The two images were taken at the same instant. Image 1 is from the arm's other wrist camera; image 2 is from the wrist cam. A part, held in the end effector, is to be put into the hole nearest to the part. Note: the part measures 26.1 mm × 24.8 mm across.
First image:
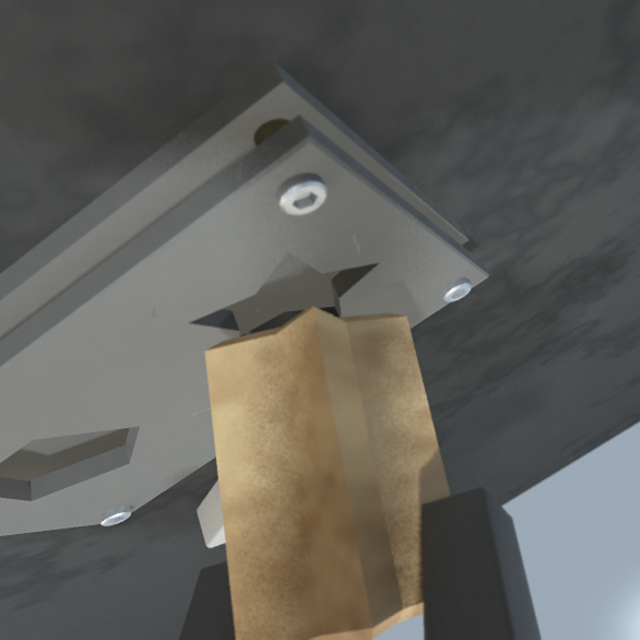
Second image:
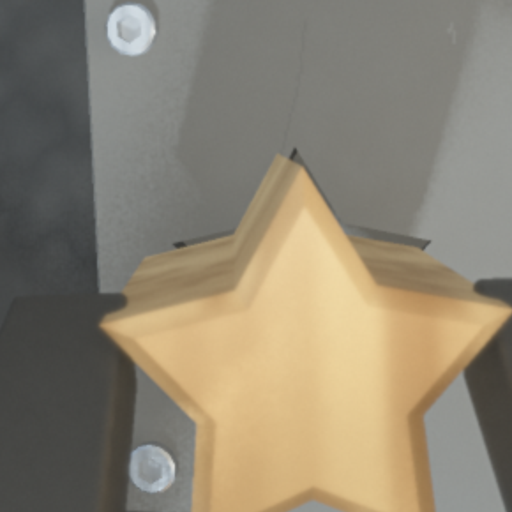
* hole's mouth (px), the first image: (290, 306)
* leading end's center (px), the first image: (308, 334)
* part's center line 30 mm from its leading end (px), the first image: (350, 572)
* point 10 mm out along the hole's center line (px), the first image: (315, 367)
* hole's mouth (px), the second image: (299, 284)
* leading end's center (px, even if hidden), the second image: (281, 294)
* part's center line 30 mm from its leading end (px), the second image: (303, 365)
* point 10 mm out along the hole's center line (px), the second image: (282, 302)
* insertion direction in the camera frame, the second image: [0.22, -0.10, 0.97]
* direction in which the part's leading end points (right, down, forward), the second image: [0.00, -0.08, 1.00]
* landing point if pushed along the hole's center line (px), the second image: (290, 285)
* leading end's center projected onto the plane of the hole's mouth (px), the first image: (295, 302)
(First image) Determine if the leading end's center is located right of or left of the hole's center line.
right
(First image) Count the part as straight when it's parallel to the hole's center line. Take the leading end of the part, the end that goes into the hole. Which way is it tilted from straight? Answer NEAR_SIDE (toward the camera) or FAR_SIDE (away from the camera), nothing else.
NEAR_SIDE
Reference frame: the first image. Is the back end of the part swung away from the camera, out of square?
Yes
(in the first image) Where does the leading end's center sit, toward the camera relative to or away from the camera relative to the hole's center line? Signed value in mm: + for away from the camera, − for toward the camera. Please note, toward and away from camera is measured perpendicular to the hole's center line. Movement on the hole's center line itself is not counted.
-0.5
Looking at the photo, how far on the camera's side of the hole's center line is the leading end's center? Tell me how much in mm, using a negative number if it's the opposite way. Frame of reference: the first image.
0.5
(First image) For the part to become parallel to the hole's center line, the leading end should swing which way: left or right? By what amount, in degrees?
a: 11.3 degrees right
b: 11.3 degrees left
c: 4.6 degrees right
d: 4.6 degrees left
b
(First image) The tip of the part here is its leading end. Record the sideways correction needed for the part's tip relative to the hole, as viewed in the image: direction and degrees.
Left, 11.3°
